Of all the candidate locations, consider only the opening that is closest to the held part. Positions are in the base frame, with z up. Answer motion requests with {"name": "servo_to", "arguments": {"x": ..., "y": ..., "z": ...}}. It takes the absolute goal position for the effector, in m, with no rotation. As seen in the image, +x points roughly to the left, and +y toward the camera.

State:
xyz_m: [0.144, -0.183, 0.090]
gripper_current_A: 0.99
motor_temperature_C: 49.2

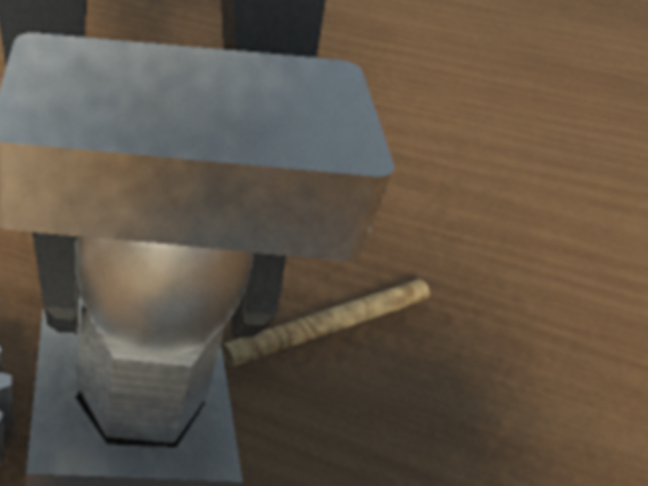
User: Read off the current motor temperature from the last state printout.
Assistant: 49.2 C

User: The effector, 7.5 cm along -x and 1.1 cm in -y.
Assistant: {"name": "servo_to", "arguments": {"x": 0.069, "y": -0.194, "z": 0.090}}
